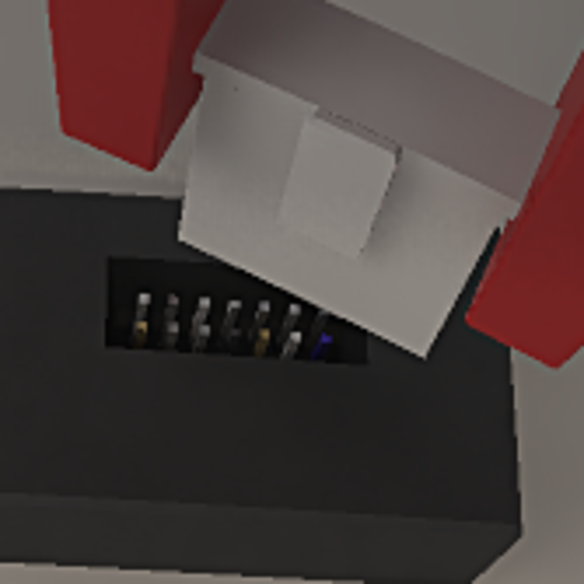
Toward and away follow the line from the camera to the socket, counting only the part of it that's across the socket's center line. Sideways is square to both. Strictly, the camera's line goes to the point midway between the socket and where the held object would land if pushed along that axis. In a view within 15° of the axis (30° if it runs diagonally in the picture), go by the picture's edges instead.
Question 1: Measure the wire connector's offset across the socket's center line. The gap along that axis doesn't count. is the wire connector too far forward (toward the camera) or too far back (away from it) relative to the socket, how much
too far back, 2 mm

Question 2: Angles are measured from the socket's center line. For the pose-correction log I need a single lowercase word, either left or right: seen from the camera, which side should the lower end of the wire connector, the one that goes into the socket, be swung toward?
left

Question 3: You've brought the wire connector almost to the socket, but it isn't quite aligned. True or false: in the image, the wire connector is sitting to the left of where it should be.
False

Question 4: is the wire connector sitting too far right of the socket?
yes

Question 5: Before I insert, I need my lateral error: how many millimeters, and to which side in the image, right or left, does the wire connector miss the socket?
5 mm, right

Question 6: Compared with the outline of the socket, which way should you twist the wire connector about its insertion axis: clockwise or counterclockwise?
Twist it counterclockwise.

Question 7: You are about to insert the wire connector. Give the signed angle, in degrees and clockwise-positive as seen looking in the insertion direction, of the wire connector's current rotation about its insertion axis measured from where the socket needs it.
+25°
